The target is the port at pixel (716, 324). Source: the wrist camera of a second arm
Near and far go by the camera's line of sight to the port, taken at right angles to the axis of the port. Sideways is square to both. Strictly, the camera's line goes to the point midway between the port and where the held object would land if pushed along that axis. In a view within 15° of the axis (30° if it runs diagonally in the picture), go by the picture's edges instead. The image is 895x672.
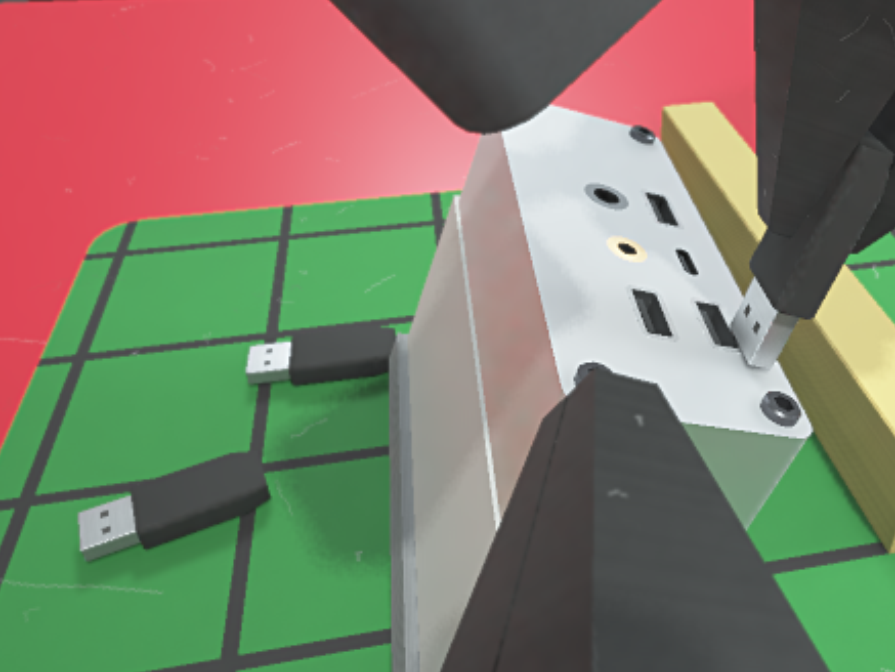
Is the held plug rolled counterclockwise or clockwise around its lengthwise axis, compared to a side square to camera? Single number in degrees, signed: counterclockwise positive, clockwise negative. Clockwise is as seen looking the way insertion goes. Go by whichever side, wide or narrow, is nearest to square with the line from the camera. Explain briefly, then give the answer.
Across its tip, its midline runs from (738, 345) to (760, 350)
Square to the camera, that would run from (737, 341) to (760, 354)
So it's rolled about 32° counterclockwise
=> +32

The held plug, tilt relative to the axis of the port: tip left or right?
right

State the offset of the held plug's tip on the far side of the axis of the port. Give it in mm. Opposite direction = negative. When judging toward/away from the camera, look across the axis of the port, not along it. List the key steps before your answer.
Tip at (749, 347), port at (716, 324)
Gap along the axis ≈ 0.6 mm
Pushed straight in, it lands at (747, 350)
Its miss has a component of 7.0 px to the near side
Scale that way ≈ 2.79 px/mm
Offset = 7.0 / 2.79 = 2.5 mm
=> -2.5

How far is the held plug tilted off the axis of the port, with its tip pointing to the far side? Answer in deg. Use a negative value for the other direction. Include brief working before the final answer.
If it were straight, the held plug would be seen about 60° from end-on
It's seen about 64° from end-on
Its back end leans 64 - 60 = 4° to the far side, so its tip points to the near side
=> -4

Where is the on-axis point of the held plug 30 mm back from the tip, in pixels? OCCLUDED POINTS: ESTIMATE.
(827, 200)

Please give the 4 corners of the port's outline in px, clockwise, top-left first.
(694, 301), (718, 305), (739, 349), (714, 344)

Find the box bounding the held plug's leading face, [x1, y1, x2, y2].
[728, 326, 771, 370]

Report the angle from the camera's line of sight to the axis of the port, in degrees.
60 degrees
